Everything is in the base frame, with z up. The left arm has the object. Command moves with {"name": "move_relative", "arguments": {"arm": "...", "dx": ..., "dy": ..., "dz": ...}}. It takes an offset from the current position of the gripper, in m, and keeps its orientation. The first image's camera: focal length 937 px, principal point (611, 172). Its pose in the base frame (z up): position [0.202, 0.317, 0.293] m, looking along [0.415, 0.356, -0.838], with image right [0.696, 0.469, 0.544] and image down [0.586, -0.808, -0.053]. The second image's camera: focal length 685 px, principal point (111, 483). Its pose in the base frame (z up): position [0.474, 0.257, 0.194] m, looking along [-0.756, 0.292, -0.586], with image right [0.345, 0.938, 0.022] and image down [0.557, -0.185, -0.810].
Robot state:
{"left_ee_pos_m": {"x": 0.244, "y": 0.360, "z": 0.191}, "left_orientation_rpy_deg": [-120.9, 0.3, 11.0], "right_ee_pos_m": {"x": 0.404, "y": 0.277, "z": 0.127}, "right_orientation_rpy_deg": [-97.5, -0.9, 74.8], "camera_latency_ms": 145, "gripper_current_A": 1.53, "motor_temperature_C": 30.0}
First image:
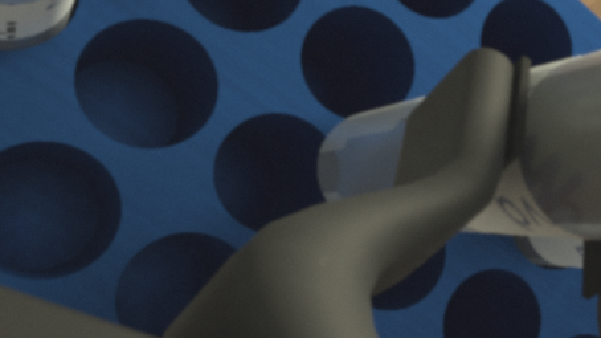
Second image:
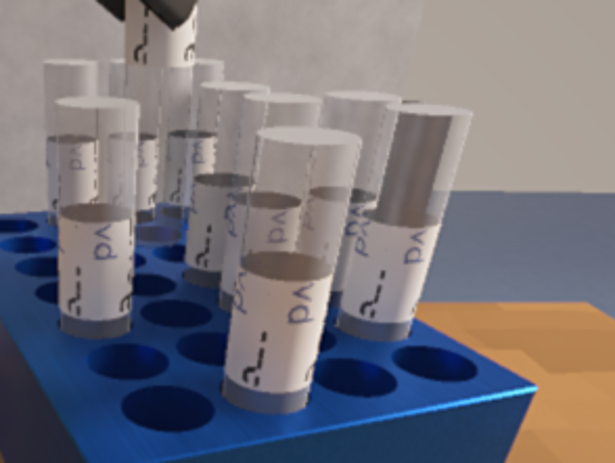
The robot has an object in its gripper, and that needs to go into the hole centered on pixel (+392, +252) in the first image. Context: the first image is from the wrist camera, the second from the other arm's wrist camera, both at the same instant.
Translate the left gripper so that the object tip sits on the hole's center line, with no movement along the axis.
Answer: {"name": "move_relative", "arguments": {"arm": "left", "dx": 0.015, "dy": -0.009, "dz": 0.000}}
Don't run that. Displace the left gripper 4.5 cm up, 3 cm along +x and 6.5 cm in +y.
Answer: {"name": "move_relative", "arguments": {"arm": "left", "dx": 0.030, "dy": 0.065, "dz": 0.045}}
